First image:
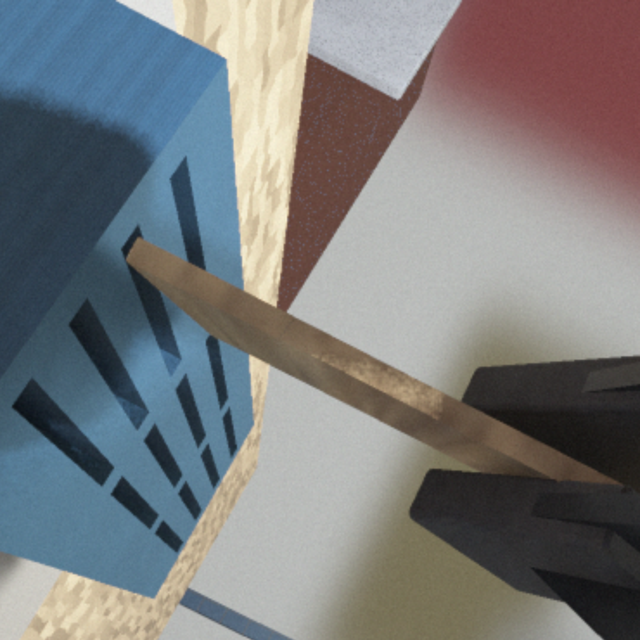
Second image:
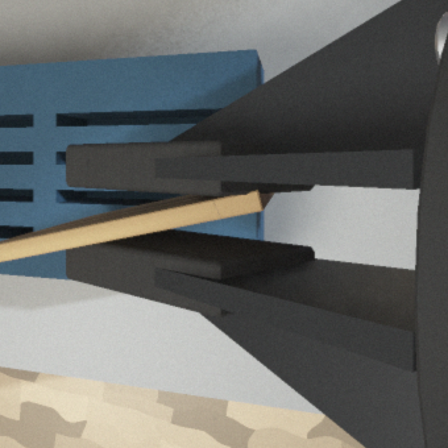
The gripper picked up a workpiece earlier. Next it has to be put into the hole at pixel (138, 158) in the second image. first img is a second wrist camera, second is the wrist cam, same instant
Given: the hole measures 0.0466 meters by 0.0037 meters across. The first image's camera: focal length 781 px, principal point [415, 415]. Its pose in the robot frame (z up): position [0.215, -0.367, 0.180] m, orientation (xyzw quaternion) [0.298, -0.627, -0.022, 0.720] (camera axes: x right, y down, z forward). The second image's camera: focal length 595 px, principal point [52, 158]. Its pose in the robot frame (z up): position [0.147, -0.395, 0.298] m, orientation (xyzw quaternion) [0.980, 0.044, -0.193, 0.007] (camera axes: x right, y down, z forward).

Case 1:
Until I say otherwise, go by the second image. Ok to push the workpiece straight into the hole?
Not yet. Roll the workpiece 13.5° clockwise, as seen from its tail end. Shift the workpiece 12 mm to the left and 11 mm toward the top of the picture. Then push it straight in.
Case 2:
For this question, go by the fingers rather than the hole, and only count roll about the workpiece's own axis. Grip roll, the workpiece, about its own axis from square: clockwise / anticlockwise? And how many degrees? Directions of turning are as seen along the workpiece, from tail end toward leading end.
Anticlockwise, 13.5°
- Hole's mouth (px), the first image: [117, 377]
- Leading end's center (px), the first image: [182, 296]
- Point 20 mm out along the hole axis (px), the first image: [247, 443]
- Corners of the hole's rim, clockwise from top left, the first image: [87, 297], [149, 412], [137, 431], [68, 324]
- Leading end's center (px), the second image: [180, 201]
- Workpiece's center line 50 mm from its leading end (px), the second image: [126, 222]
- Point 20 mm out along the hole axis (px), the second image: [117, 157]
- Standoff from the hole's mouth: 5 mm
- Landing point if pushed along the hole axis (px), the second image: [184, 200]
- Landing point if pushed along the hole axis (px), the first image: [145, 278]
